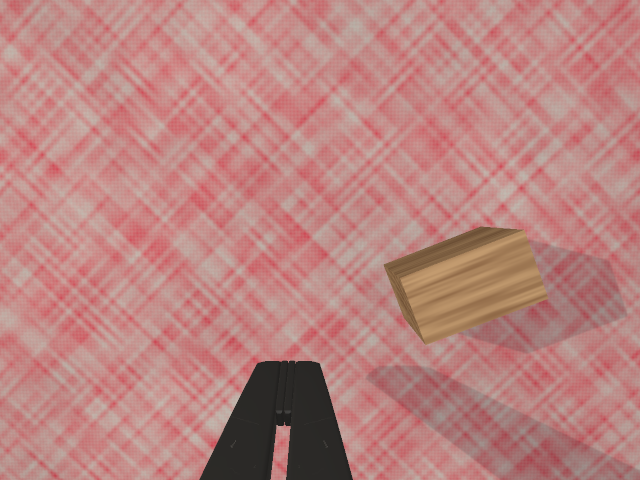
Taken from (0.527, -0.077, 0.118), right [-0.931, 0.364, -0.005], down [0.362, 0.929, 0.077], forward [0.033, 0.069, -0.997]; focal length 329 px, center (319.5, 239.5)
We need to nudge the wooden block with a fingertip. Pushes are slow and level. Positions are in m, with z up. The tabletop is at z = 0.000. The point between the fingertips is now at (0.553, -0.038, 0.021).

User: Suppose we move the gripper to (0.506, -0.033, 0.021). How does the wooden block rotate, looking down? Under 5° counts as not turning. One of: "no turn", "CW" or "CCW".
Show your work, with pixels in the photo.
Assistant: The push goes from (289, 367) to (440, 328).
In the photo, it goes mostly right.
The center of mass is at (456, 279). Projected to the push's height, it's at (467, 285).
The push's line passes below the center of mass.
Pushing right, below the center of mass, turns it counterclockwise.
Answer: CCW

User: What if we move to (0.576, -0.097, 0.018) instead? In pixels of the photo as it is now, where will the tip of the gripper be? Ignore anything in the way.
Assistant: (145, 213)

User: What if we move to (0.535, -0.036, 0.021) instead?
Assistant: (346, 353)
